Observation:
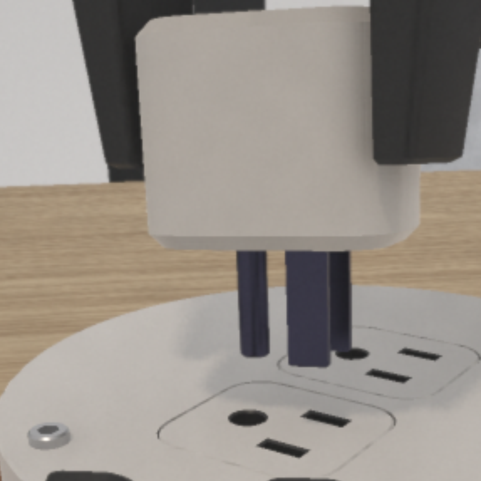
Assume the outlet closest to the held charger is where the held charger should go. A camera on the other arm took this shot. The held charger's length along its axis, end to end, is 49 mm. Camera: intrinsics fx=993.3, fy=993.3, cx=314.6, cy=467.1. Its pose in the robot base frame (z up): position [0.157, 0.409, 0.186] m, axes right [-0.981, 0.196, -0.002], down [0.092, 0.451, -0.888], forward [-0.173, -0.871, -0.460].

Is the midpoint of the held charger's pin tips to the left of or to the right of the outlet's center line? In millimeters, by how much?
2.1 mm right

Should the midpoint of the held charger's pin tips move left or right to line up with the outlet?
left

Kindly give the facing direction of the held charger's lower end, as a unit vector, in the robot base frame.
[0.02, 0.17, -0.99]

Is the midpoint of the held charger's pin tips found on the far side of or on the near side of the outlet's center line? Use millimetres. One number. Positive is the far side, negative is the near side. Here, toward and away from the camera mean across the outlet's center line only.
3.1

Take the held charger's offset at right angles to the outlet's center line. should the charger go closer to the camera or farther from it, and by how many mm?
closer to the camera, 3.1 mm

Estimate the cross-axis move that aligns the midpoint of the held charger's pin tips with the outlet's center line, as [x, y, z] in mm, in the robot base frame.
[2.6, 2.7, 0.0]

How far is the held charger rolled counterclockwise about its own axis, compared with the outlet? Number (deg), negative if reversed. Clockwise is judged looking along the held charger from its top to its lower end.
15.2

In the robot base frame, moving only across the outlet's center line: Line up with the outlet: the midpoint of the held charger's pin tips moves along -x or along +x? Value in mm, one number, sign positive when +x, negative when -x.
2.6

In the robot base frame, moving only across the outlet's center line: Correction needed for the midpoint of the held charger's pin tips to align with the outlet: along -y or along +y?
+y

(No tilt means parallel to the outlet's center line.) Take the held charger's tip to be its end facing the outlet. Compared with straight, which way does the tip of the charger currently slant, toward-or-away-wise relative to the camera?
Toward the camera

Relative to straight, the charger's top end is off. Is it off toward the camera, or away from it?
away

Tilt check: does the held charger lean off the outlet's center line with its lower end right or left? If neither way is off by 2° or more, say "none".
none
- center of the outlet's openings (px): (278, 425)
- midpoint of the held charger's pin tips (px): (290, 357)
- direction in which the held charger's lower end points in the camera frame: [0.02, 0.95, 0.30]
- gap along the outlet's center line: 10.5 mm
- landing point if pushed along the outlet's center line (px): (291, 417)
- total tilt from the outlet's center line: 9.9°
